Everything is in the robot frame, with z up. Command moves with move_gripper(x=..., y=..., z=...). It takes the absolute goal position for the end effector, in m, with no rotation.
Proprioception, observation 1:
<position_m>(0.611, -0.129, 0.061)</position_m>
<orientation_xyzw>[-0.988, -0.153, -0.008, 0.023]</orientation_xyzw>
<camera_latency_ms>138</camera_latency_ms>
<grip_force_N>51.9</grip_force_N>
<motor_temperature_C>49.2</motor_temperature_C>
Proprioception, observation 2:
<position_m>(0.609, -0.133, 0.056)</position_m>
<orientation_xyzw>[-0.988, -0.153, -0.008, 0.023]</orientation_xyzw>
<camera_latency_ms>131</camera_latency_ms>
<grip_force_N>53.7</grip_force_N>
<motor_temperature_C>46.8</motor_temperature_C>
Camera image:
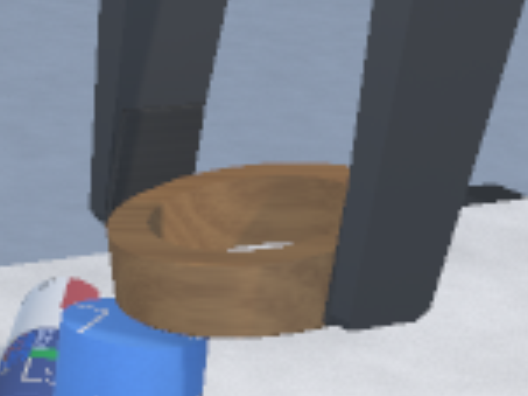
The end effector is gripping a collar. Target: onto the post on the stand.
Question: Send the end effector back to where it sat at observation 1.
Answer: move_gripper(x=0.611, y=-0.129, z=0.061)

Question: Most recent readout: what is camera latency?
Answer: 131 ms
